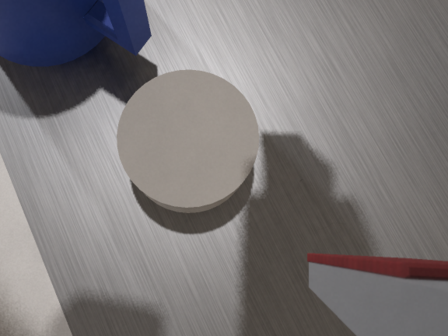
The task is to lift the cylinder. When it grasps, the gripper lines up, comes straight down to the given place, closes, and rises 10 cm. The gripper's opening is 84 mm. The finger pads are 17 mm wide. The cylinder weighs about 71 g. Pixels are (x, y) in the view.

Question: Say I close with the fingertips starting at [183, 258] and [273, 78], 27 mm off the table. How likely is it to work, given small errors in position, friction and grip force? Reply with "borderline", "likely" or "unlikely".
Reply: borderline
